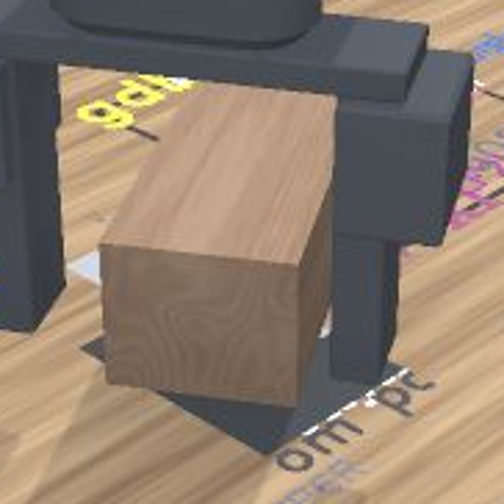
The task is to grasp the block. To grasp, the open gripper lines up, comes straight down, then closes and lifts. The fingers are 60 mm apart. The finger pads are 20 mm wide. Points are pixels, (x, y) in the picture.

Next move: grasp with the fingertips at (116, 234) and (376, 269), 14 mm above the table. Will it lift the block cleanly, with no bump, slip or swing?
Yes
